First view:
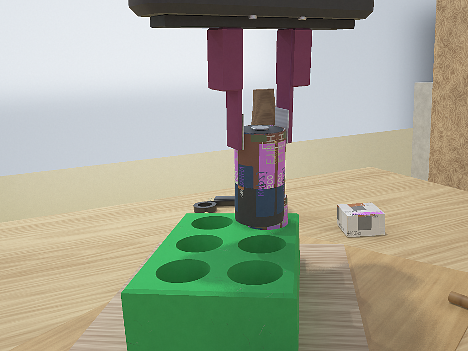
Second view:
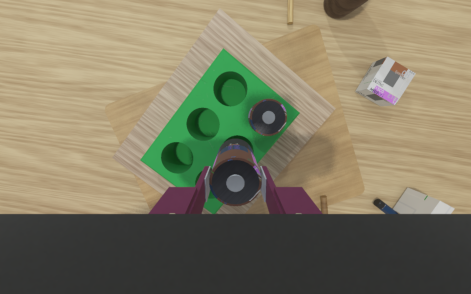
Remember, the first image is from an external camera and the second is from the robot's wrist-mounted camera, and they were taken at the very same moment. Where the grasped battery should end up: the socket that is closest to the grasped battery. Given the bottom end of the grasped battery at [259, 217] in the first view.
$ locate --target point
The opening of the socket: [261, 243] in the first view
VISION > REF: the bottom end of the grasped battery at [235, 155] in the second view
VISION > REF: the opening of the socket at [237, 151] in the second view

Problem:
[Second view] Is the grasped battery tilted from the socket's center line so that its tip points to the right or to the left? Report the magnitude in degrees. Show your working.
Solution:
Tip at [235, 155]
50 mm back along its center line: [235, 176]
If it were straight, that would be at [235, 170]
The difference has a component of 0.3 px to the right
At about 1.48 px/mm, that's 0.3 / 1.48 = 0.2 mm
Its rear end leans asin(0.2 / 50) = 0° that way
Answer: 0 degrees

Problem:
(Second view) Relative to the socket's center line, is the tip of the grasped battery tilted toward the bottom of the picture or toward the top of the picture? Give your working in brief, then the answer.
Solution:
Tip at [235, 155]
50 mm back along its center line: [235, 176]
If it were straight, that would be at [235, 170]
The difference has a component of 5.9 px toward the bottom of the picture
At about 1.43 px/mm, that's 5.9 / 1.43 = 4.1 mm
Its rear end leans asin(4.1 / 50) = 5° that way, so its tip points toward the top of the picture
Answer: Up

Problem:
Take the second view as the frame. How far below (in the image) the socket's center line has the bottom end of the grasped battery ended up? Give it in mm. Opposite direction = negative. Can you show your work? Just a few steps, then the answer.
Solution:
Tip at [235, 155], socket at [237, 151]
Gap along the axis ≈ 19.4 mm
Pushed straight in, it lands at [235, 152]
Its miss has a component of 0.7 px toward the bottom of the picture
Scale that way ≈ 0.96 px/mm
Offset = 0.7 / 0.96 = 0.7 mm
Answer: +0.7
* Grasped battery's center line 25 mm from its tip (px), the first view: [259, 182]
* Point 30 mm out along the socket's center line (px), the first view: [260, 202]
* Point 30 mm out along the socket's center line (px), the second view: [237, 157]
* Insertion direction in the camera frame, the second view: [0.00, -0.15, 0.99]
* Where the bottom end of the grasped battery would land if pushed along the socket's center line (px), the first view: [260, 244]
